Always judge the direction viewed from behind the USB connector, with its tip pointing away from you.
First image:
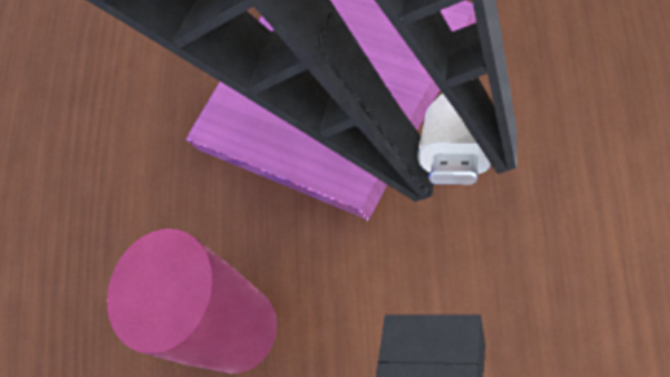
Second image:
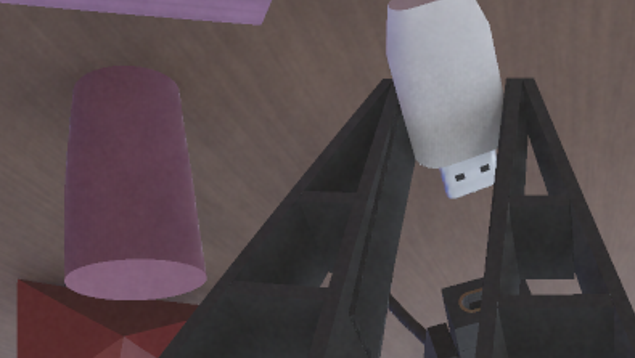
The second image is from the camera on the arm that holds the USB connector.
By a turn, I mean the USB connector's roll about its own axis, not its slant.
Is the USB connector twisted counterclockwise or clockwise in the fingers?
Counterclockwise

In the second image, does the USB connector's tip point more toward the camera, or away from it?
Away
